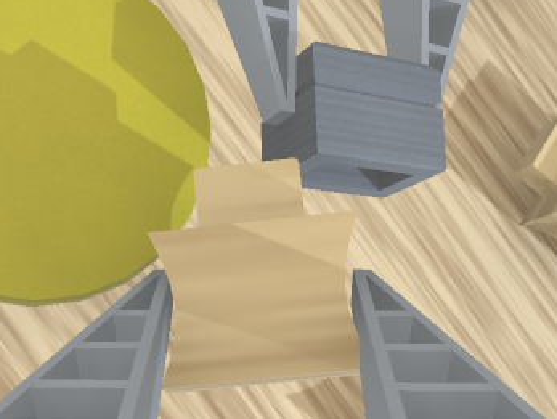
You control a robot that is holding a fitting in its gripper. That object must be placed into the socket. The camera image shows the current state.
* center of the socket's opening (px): (353, 177)
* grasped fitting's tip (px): (245, 170)
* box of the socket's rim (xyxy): [293, 162, 413, 191]
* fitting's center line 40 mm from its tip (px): (267, 379)
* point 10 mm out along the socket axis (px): (356, 223)
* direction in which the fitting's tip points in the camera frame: [-0.10, -0.99, 0.12]
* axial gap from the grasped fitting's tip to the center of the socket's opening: 4.0 mm
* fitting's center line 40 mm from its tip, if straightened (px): (252, 379)
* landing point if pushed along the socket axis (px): (245, 149)
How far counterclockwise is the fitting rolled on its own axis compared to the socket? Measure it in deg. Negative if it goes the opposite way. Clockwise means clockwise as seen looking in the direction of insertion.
29
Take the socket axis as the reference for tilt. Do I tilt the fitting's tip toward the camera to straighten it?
No.
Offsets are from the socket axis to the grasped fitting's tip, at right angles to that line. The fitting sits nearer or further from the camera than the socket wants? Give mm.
Nearer, 21.5 mm.
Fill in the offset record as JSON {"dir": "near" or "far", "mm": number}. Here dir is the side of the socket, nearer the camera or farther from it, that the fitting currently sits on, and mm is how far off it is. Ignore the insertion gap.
{"dir": "near", "mm": 21.5}
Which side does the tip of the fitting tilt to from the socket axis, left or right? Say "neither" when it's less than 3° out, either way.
left
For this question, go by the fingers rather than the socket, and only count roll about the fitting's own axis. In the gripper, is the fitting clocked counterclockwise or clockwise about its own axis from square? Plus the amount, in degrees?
0°
